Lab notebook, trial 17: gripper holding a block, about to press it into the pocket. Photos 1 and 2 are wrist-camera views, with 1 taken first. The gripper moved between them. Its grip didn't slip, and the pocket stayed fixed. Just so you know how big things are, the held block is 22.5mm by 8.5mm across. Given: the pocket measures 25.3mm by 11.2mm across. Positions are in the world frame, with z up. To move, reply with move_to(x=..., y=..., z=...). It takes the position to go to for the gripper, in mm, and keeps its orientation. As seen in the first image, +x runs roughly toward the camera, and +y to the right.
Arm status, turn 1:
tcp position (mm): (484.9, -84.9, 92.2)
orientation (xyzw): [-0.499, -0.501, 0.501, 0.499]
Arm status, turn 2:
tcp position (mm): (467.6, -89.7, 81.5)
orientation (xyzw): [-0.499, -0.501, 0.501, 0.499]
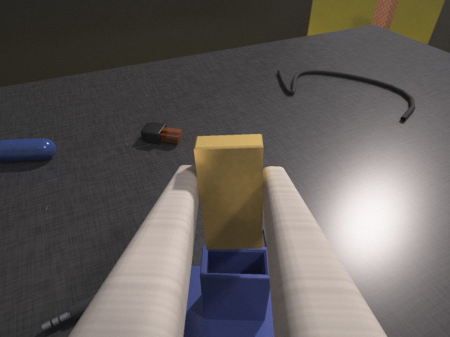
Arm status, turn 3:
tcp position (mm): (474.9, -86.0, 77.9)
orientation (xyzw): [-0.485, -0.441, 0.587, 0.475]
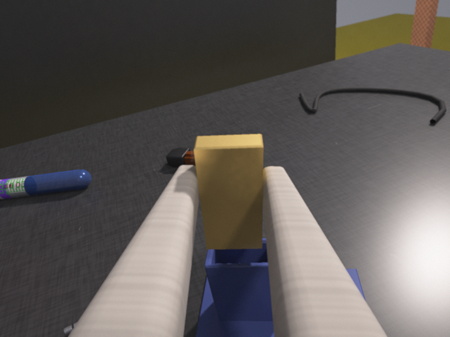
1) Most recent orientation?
[-0.485, -0.441, 0.587, 0.475]
